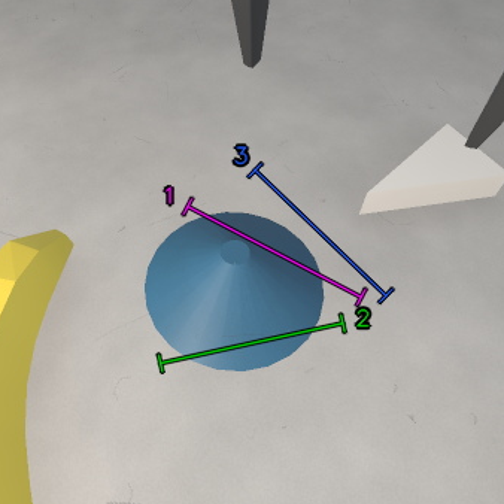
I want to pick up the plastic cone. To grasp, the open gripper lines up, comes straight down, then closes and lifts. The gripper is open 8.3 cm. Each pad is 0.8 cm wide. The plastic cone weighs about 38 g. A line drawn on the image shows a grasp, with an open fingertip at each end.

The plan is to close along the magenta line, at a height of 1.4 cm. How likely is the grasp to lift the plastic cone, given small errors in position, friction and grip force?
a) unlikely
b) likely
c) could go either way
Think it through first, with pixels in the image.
Open fingertips: (187, 206) and (361, 297)
Way in: clear.
The fingers overlap it by 0.6 cm from their tips.
They meet a corner or a slope.
That's too steep for friction to hold.
Answer: a
